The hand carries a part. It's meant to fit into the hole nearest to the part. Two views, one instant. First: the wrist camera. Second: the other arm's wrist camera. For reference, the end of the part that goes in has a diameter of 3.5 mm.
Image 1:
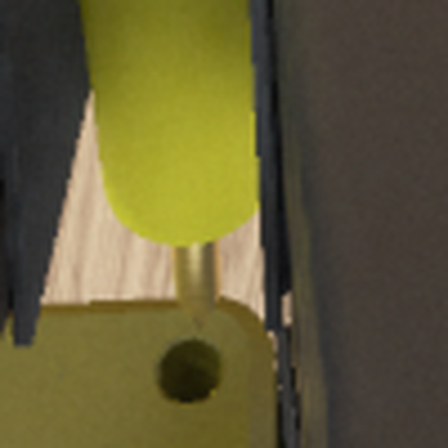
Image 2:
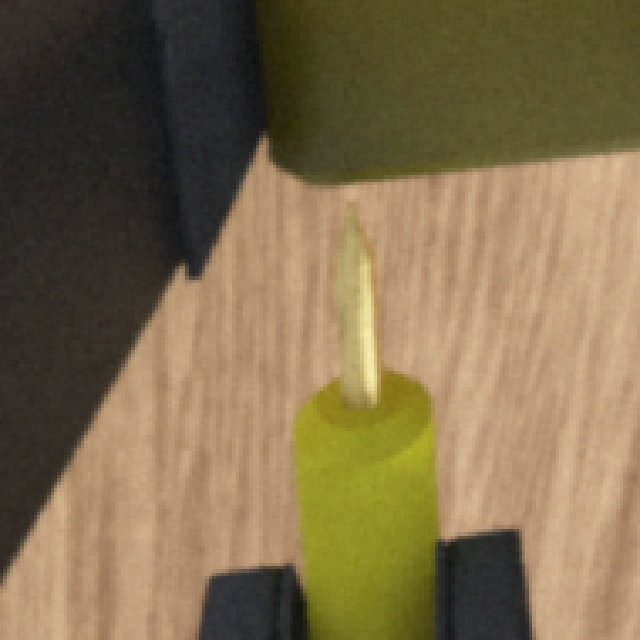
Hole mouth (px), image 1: (189, 369)
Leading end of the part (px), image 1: (201, 326)
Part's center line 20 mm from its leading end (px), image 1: (189, 171)
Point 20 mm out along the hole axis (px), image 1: (166, 253)
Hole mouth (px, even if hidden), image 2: (361, 134)
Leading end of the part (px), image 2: (350, 204)
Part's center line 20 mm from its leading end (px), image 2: (363, 412)
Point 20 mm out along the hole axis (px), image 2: (379, 362)
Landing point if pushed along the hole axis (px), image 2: (344, 133)
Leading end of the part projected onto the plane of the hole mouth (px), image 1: (207, 360)
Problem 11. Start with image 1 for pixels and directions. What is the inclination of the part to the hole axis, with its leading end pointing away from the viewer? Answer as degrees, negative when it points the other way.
-6
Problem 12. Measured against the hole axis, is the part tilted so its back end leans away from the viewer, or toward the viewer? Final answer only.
Away
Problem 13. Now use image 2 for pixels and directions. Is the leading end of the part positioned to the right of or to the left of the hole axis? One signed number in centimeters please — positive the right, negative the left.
-0.13
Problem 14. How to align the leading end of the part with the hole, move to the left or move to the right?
Right
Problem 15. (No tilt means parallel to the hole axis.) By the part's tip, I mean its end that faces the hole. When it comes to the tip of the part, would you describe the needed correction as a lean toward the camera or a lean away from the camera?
Away
